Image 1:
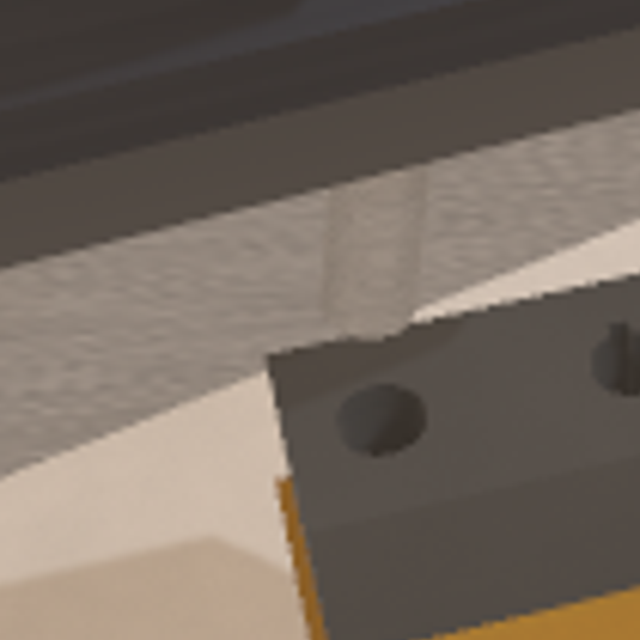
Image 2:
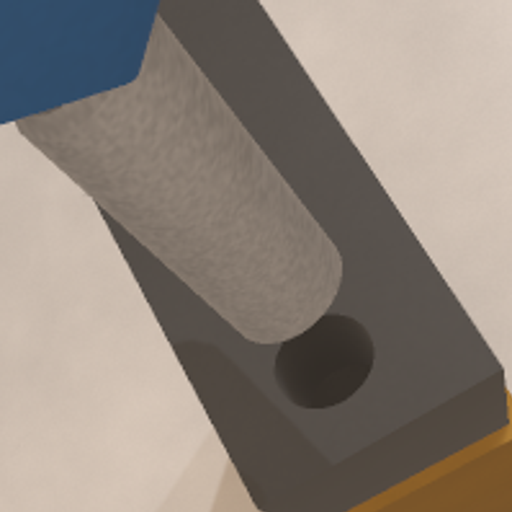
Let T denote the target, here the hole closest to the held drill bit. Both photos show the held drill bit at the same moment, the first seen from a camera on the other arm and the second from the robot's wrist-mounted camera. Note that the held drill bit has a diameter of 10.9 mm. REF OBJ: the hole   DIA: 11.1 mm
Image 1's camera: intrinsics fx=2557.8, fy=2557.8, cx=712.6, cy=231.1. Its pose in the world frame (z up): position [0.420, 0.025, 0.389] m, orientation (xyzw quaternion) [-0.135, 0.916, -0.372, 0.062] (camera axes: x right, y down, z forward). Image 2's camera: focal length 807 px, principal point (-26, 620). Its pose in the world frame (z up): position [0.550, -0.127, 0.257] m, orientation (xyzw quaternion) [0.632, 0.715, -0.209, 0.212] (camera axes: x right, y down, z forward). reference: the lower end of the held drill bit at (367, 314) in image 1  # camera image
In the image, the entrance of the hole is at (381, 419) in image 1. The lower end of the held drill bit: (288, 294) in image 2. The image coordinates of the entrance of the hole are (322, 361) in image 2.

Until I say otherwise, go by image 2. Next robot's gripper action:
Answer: Tilt the held drill bit's tail end 10° right and 8° toward the bottom of the picture, pivoting on its bottom. Shift the held drill bit 0.8 mm left and 0.7 mm toward the bottom of the picture. Then push it straight in.
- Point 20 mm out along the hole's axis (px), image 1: (362, 306)
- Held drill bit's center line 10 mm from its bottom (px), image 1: (373, 245)
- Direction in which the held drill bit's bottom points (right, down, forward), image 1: [-0.15, 0.78, 0.60]
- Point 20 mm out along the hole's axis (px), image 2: (279, 302)
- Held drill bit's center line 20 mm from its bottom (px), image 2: (185, 182)
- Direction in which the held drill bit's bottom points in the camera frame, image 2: [0.69, 0.17, 0.70]
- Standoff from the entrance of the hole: 19.7 mm
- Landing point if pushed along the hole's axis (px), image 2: (330, 354)
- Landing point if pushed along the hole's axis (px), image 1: (385, 425)
